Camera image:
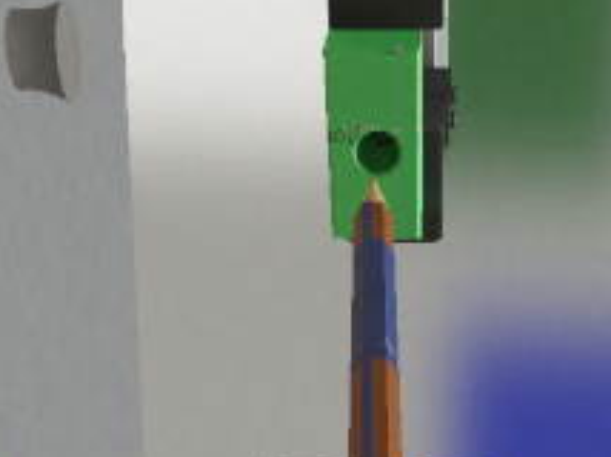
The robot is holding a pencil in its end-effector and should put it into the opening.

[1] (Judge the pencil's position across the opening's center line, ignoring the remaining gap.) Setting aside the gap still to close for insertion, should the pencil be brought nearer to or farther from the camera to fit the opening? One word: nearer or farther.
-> farther
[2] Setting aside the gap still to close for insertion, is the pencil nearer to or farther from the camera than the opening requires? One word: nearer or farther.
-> nearer
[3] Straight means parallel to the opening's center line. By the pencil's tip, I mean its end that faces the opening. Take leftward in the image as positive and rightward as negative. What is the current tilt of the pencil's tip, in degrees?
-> 3°
